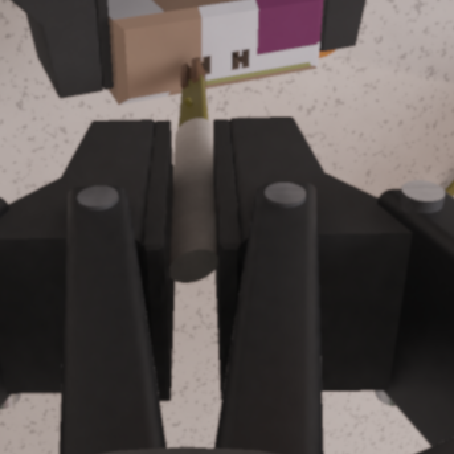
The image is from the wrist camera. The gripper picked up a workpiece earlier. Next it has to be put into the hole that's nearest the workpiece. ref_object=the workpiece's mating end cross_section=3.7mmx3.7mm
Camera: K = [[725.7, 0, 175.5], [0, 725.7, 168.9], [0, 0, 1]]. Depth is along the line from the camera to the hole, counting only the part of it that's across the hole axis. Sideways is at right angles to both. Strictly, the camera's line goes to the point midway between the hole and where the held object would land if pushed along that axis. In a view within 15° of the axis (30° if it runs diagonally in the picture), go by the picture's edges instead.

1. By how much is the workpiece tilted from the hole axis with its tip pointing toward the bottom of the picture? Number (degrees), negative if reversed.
-15
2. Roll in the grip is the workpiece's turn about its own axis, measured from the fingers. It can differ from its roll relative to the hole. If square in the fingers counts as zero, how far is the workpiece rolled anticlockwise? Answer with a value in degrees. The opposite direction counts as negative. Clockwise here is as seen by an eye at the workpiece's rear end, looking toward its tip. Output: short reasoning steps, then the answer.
Across its tip, its midline runs from x=185, y=72 to x=201, y=63
Square in the fingers, that would run from x=184, y=68 to x=202, y=67
So it's rolled about 29° anticlockwise
=> +29
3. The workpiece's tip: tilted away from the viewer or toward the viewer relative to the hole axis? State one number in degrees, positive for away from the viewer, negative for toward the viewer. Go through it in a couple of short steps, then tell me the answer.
Tip at x=193, y=68
50 mm back along its center line: x=193, y=190
If it were straight, that would be at x=314, y=188
The difference has a component of 68.0 px toward the viewer
At about 5.01 px/mm, that's 68.0 / 5.01 = 13.6 mm
Its rear end leans asin(13.6 / 50) = 16° that way, so its tip points away from the viewer
=> +16
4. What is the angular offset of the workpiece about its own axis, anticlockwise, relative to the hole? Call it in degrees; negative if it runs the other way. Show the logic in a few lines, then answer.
Across its tip, its midline runs from x=185, y=72 to x=201, y=63
Matched to the hole, that would run from x=184, y=68 to x=202, y=67
So it's rolled about 29° anticlockwise
=> +29
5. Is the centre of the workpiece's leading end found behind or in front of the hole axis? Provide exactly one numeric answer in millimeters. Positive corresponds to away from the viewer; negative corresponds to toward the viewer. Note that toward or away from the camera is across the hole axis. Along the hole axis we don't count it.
-2.3
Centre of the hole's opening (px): x=201, y=66
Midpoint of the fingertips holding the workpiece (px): x=193, y=188
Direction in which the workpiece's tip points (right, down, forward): [0.02, -0.49, 0.87]
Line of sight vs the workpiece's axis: 21°
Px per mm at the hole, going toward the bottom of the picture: 4.8
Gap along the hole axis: 1.9 mm
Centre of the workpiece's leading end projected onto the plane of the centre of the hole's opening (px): x=190, y=64
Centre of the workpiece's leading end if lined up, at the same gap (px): x=205, y=69
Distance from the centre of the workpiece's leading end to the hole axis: 2.8 mm
